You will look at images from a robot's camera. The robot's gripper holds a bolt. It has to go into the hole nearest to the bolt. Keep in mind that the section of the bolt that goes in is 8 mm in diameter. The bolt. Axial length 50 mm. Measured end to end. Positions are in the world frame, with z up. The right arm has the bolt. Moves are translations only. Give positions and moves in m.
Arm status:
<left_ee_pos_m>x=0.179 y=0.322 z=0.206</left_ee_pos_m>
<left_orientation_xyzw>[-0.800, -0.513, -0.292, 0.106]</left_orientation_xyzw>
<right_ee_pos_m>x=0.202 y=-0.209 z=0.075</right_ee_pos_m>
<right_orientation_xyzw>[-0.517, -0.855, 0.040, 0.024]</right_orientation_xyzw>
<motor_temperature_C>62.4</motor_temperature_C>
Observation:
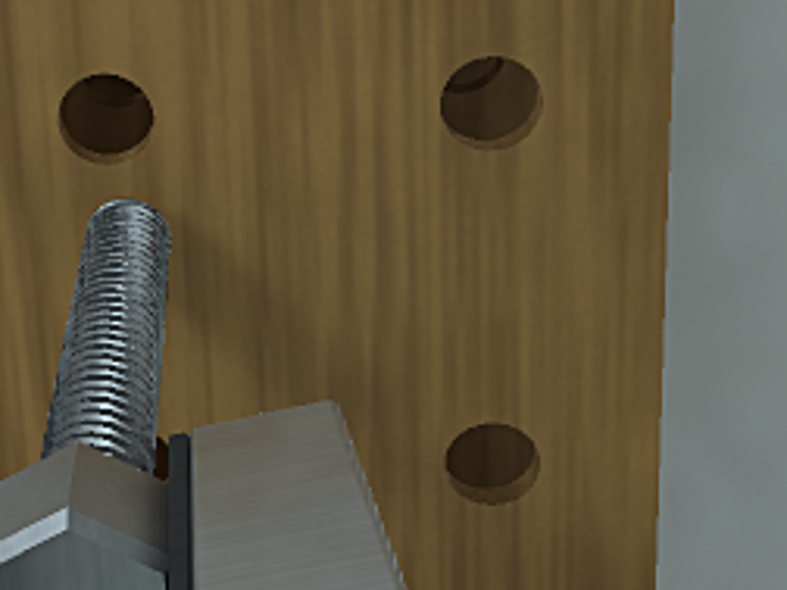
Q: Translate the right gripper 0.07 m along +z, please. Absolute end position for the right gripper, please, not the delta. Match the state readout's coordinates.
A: x=0.202 y=-0.209 z=0.145
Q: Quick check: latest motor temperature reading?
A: 62.4 C
